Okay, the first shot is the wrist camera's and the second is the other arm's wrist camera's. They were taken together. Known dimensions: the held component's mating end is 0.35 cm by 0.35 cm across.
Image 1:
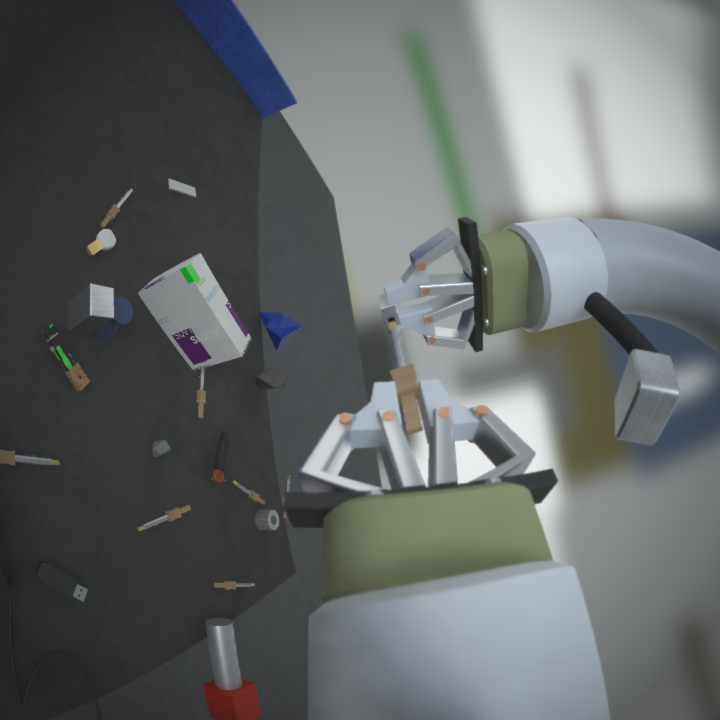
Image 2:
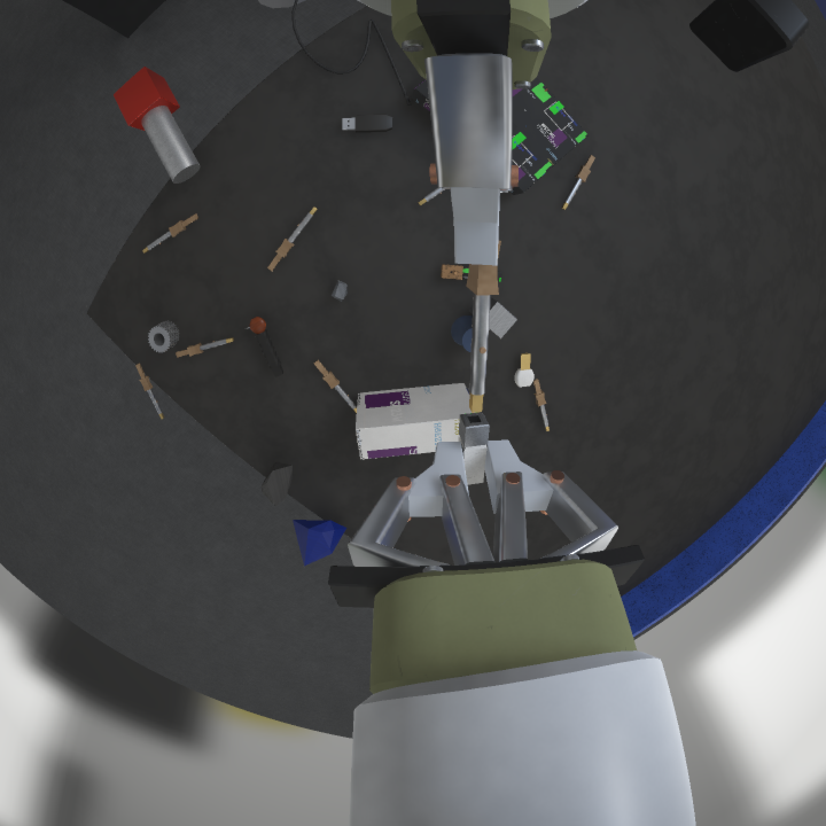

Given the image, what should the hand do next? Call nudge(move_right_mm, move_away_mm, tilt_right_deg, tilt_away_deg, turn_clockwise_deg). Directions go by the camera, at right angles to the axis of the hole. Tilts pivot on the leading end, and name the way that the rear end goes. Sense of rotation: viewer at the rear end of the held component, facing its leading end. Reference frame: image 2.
nudge(-0.1, 0.1, 0, 0, 0)
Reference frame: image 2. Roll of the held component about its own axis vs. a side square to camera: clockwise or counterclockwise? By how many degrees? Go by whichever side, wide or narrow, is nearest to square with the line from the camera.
Can't tell exactly from this view: somewhere between 5° clockwise and 42° counterclockwise. A closer look or another angle would help.
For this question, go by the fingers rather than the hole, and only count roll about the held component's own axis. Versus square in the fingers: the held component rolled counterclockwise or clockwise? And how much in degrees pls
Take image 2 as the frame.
Hard to tell from this view: probably between 13° clockwise and 24° counterclockwise. I'd look again from closer, or from another side.
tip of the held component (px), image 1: (392, 324)
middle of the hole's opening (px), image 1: (391, 320)
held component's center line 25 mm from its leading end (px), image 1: (398, 351)
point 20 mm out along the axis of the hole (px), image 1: (396, 341)
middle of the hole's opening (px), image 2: (474, 419)
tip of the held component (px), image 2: (475, 409)
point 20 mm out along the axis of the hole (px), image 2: (477, 366)
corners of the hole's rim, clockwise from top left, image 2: (467, 416), (478, 415), (481, 421), (470, 423)
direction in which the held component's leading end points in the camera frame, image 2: [0.03, 0.83, 0.55]
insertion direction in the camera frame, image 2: [0.03, 0.84, 0.55]
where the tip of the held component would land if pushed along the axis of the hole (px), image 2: (474, 419)
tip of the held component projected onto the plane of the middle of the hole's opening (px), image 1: (391, 320)
